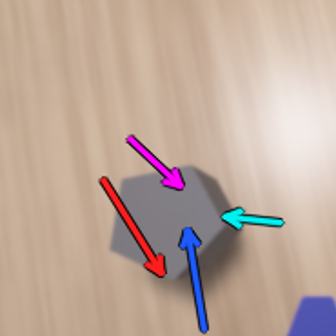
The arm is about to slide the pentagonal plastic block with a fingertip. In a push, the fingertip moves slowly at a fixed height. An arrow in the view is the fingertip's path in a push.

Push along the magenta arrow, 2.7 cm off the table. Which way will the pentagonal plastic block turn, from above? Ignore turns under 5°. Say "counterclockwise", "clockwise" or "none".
clockwise
